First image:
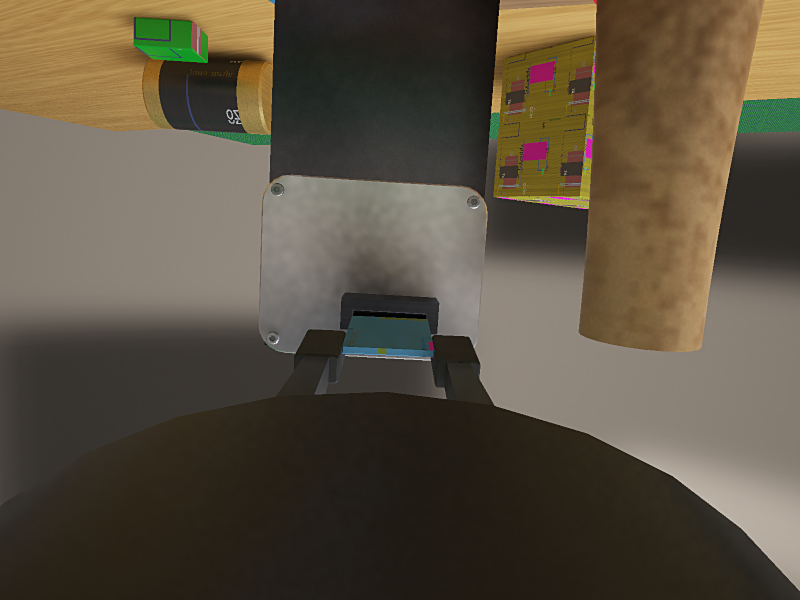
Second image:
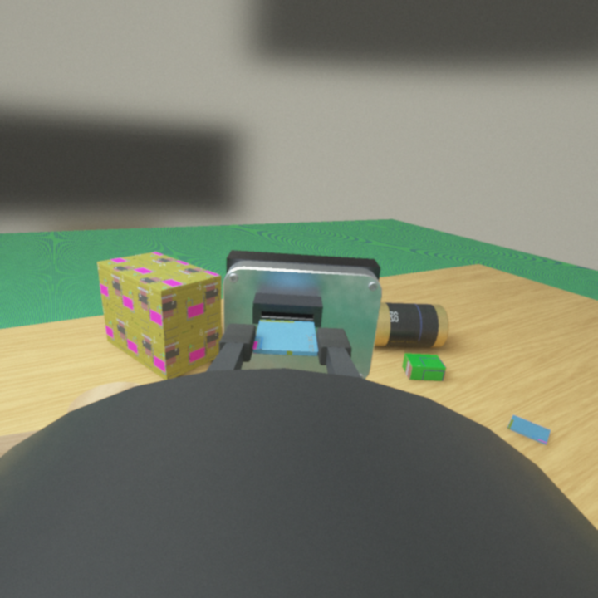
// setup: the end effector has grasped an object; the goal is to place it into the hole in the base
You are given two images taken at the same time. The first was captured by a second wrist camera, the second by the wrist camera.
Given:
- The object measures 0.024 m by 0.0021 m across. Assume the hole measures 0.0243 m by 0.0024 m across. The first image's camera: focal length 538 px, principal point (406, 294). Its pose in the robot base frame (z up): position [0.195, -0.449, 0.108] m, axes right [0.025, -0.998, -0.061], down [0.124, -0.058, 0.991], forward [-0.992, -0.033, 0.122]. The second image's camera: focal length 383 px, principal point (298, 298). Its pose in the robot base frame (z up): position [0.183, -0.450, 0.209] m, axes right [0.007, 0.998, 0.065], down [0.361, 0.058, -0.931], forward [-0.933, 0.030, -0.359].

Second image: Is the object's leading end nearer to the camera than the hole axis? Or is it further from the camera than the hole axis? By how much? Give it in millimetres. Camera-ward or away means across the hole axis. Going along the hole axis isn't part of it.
0.0 mm

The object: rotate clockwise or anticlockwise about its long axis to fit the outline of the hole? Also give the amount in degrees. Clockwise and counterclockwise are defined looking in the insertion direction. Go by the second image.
Clockwise, 1°

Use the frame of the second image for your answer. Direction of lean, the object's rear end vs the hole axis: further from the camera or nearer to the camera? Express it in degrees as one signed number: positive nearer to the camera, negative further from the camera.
5

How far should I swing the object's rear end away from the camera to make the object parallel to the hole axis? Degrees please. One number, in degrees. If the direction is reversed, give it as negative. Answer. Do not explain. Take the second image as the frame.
5

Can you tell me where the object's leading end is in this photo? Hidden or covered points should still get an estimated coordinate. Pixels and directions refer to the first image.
(389, 320)

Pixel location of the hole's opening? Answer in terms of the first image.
(389, 316)

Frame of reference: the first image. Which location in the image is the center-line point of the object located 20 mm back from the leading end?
(388, 338)

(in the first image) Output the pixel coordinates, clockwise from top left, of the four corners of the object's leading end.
(352, 315), (427, 319), (427, 325), (351, 321)

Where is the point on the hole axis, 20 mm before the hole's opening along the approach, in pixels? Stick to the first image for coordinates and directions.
(389, 327)

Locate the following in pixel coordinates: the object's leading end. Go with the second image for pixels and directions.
(286, 322)

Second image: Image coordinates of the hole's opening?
(287, 315)

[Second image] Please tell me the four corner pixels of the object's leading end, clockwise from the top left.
(260, 319), (313, 322), (313, 326), (259, 323)

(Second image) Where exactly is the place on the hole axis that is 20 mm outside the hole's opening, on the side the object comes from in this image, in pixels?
(286, 334)

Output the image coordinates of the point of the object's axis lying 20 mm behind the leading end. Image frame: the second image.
(285, 340)

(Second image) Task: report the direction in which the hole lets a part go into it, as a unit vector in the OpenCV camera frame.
[-0.01, -0.36, 0.93]

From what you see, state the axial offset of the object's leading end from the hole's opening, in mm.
8.4 mm

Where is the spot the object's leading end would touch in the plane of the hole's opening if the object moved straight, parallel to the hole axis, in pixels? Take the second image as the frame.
(287, 315)

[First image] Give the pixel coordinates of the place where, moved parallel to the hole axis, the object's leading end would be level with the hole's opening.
(389, 316)
